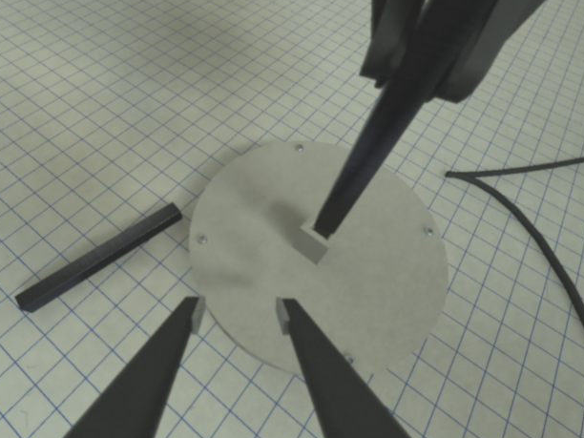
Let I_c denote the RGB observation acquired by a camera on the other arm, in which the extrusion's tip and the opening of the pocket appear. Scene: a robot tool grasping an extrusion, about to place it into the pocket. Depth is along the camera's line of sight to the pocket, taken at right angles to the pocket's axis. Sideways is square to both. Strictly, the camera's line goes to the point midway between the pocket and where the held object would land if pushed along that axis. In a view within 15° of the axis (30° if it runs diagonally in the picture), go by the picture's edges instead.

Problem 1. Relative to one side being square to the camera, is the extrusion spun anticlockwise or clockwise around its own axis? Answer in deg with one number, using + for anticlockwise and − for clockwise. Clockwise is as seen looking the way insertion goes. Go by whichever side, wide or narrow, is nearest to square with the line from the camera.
+8
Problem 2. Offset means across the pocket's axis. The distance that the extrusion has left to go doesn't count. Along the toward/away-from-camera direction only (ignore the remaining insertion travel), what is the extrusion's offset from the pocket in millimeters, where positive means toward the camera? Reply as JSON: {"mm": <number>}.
{"mm": 7.4}
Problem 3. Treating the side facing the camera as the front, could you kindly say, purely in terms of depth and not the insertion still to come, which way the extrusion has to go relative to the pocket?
Toward the back
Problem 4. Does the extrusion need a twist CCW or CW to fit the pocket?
It needs a 16° twist CW.
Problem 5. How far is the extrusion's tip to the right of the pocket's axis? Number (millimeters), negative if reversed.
-0.1
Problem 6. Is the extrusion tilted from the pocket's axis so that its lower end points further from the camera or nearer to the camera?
nearer
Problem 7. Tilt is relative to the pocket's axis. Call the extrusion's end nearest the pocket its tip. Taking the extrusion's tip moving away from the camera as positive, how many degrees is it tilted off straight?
-2°
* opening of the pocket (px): (324,226)
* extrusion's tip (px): (326,221)
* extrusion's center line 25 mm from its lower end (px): (347,186)
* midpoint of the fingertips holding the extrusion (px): (409,86)
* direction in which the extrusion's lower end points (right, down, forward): [-0.07, 0.46, 0.89]
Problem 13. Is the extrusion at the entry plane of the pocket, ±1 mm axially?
no
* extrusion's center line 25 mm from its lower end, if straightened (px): (347,188)
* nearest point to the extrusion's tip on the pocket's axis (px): (333,210)
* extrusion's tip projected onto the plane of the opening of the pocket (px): (317,236)
